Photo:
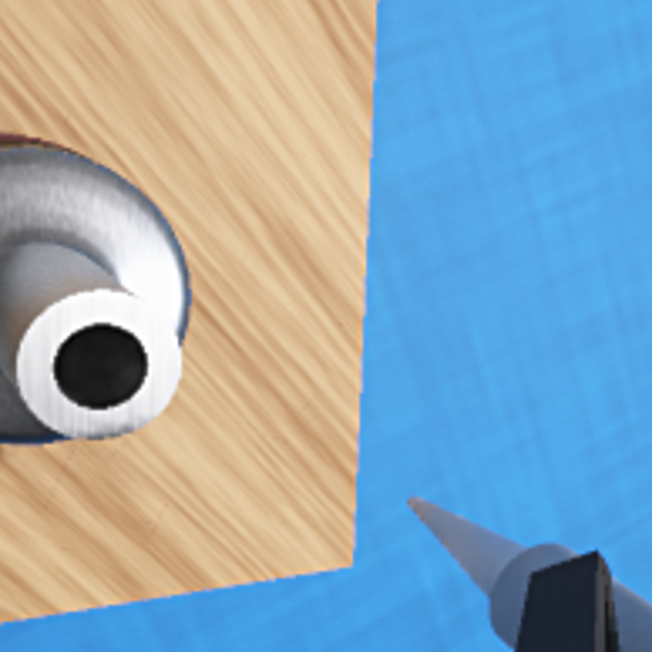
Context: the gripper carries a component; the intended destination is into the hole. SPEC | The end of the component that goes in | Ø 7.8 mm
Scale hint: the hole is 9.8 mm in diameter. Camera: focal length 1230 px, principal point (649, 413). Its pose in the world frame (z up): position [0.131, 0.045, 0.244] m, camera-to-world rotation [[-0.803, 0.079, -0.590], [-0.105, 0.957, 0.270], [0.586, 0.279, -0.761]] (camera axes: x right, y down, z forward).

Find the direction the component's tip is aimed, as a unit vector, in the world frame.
[0.00, 0.00, -1.00]
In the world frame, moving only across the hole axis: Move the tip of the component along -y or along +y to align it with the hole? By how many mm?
-y, 15.8 mm
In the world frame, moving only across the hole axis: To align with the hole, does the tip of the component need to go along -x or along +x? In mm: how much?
+x, 32.4 mm
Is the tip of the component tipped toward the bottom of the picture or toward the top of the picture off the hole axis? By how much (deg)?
0.0°
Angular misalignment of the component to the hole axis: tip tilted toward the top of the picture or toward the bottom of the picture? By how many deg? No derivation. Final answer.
0.0°
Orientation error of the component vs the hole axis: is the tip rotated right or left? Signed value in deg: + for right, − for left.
0.0
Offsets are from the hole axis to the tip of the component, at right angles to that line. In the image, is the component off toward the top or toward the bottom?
Bottom
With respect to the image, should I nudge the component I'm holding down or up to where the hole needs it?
up
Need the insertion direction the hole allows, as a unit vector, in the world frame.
[0.00, 0.00, -1.00]
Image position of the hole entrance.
(101, 366)
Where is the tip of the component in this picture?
(413, 501)
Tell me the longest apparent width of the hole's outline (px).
97 px
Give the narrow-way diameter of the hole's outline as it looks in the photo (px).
87 px
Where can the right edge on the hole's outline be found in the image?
(148, 358)
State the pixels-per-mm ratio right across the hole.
9.9
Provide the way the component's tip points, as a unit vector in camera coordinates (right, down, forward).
[-0.59, -0.28, 0.76]
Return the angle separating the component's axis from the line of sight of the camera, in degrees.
33.3°
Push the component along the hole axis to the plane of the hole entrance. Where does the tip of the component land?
(375, 472)
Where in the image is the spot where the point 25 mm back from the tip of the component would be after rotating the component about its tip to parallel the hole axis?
(517, 580)
